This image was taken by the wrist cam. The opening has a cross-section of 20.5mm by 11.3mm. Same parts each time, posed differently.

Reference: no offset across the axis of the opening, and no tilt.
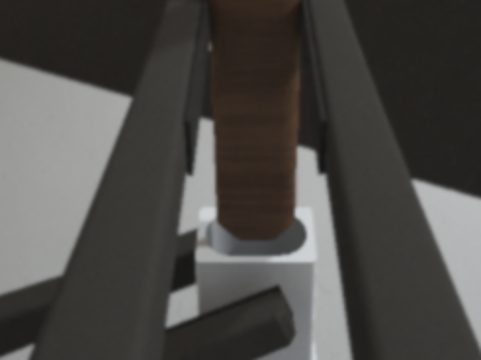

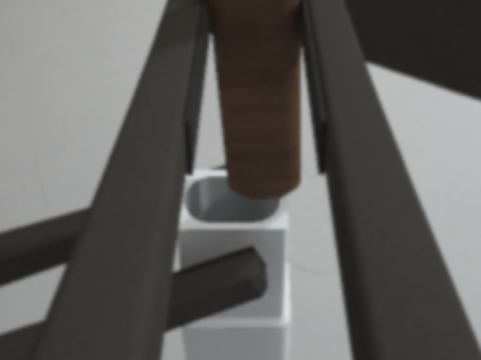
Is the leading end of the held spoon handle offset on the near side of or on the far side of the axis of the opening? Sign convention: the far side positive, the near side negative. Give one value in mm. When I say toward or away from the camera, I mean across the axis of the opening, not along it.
+1
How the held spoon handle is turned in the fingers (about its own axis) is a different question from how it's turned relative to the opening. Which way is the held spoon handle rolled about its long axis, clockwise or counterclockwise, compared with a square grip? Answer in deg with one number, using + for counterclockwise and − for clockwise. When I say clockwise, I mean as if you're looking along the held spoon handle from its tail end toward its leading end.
0
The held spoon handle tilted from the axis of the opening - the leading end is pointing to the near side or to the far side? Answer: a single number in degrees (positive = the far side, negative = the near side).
0
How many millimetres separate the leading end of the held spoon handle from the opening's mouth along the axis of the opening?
0 mm

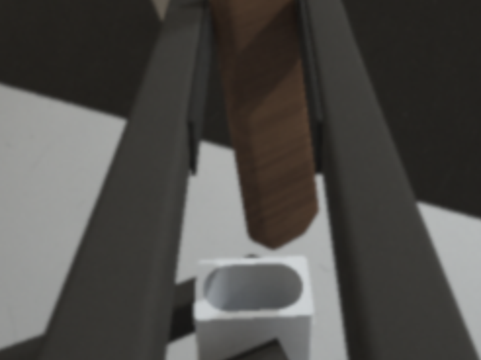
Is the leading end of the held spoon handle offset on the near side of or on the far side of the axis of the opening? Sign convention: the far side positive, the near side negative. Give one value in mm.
+1
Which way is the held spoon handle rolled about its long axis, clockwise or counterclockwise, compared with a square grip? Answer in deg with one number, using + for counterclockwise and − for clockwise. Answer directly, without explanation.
+30
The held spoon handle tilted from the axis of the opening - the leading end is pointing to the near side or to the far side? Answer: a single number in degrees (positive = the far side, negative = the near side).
-1
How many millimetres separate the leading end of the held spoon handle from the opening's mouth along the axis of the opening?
12 mm
